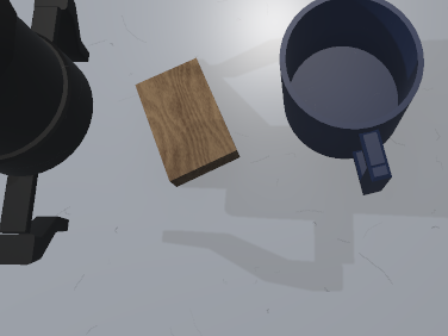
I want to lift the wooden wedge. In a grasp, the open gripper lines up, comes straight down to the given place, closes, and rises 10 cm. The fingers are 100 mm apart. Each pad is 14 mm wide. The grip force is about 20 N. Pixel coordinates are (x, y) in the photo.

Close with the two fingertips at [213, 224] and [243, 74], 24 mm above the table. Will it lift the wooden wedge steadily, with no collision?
No.
